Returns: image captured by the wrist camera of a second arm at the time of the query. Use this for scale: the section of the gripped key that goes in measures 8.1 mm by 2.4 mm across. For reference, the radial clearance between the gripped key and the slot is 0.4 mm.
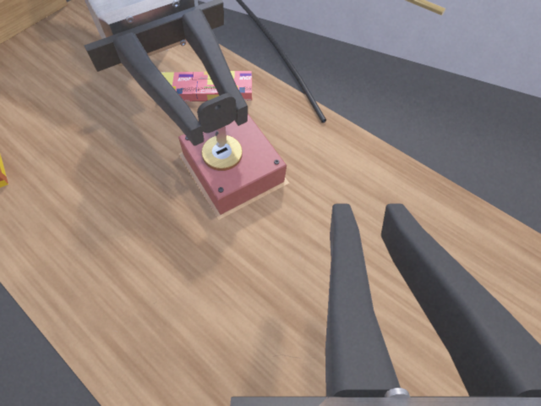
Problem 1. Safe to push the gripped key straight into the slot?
Yes. It's lined up and straight, so push it straight in.
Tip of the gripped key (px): (221, 146)
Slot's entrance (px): (221, 150)
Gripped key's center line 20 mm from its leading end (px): (219, 127)
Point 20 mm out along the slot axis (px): (219, 133)
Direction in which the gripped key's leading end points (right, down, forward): [-0.05, 0.46, 0.88]
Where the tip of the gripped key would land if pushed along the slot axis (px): (221, 150)
